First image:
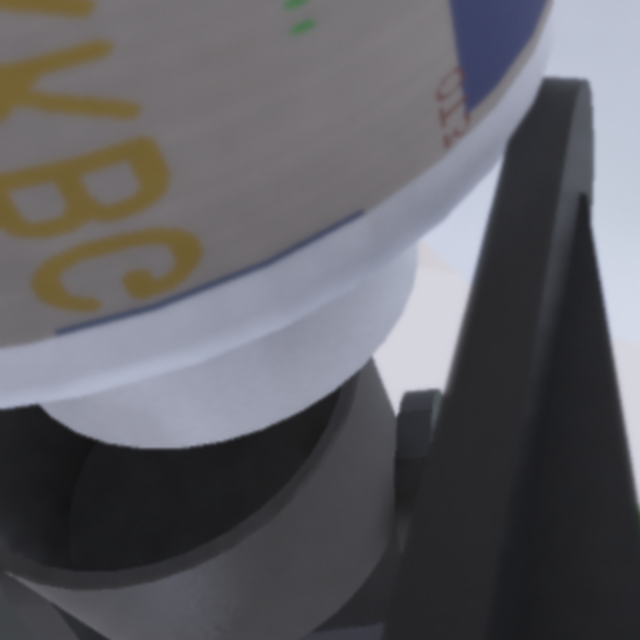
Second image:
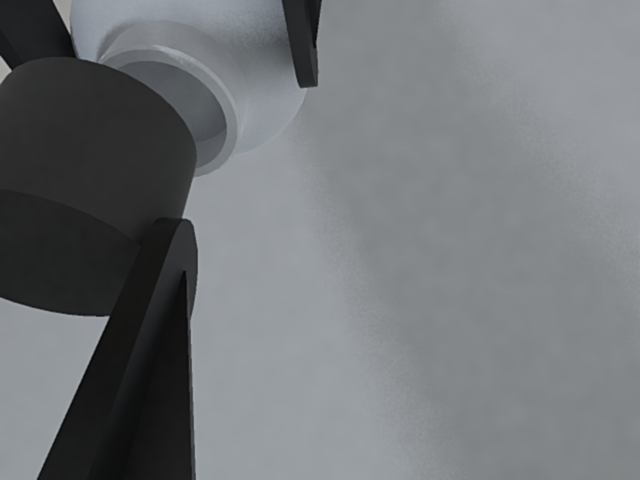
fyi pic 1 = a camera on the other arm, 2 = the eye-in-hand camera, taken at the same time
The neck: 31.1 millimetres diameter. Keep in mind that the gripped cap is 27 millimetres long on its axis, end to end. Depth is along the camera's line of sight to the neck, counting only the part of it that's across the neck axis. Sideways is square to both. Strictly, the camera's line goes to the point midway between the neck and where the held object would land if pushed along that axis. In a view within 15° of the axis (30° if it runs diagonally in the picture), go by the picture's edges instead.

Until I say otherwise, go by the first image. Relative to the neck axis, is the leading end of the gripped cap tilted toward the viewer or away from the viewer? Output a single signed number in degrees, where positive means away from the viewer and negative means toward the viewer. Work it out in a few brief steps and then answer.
Leading end at (158, 381)
20 mm back along its center line: (225, 467)
If it were straight, that would be at (220, 492)
The difference has a component of 19.3 px away from the viewer
At about 8.15 px/mm, that's 19.3 / 8.15 = 2.4 mm
Its back end leans asin(2.4 / 20) = 7° that way, so its leading end points toward the viewer
Answer: -7

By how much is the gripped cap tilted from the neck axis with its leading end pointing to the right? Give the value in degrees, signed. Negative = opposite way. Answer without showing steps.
-4

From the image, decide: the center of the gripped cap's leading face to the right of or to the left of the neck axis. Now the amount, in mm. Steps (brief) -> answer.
Leading end at (158, 381), neck at (228, 281)
Gap along the axis ≈ 10.5 mm
Pushed straight on, it lands at (118, 309)
Its miss has a component of 111.1 px to the left
Scale that way ≈ 13.8 px/mm
Offset = 111.1 / 13.8 = 8.1 mm
Answer: 8.1 mm left
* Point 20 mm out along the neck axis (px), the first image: (283, 411)
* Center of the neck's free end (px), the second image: (164, 121)
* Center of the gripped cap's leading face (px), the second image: (102, 140)
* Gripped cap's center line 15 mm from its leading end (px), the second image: (74, 202)
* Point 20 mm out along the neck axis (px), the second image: (133, 184)
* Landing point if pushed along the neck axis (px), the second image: (121, 110)
